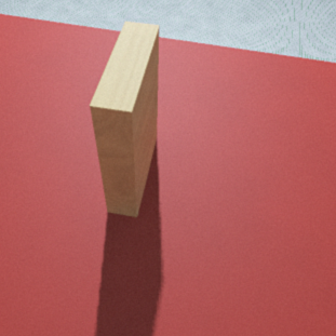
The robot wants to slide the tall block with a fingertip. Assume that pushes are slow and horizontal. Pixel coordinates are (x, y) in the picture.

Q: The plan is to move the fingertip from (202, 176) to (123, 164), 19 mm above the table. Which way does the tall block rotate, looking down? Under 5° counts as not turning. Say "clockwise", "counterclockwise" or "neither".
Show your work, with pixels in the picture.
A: In the picture, it goes mostly left.
The center of mass is at (131, 124). Projected to the push's height, it's at (133, 153).
The push's line passes below the center of mass.
Pushing left, below the center of mass, turns it clockwise.
Answer: clockwise
